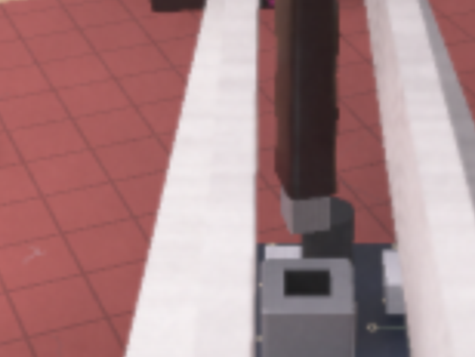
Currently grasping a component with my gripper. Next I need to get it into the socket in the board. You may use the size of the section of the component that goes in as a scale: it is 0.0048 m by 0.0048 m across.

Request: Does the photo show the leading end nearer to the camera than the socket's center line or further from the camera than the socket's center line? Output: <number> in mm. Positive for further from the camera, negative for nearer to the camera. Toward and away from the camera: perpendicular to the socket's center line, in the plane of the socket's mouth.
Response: 10.2
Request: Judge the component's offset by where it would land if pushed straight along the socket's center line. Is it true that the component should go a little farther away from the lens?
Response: No
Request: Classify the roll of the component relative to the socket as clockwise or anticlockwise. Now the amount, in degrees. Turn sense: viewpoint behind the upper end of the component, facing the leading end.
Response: Hard to tell from this view: probably between 9° clockwise and 21° anticlockwise. I'd look again from closer, or from another side.
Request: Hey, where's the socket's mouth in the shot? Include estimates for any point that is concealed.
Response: [307, 283]
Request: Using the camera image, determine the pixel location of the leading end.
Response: [304, 222]
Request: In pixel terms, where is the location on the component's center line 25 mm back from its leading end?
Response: [306, 36]
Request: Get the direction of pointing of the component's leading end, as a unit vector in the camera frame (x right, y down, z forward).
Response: [0.00, 0.94, 0.33]
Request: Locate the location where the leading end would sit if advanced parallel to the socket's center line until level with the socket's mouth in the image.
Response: [304, 234]
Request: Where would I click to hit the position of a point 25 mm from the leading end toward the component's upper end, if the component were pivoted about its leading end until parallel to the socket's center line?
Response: [306, 36]
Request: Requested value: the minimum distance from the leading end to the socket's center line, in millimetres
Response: 10.2 mm
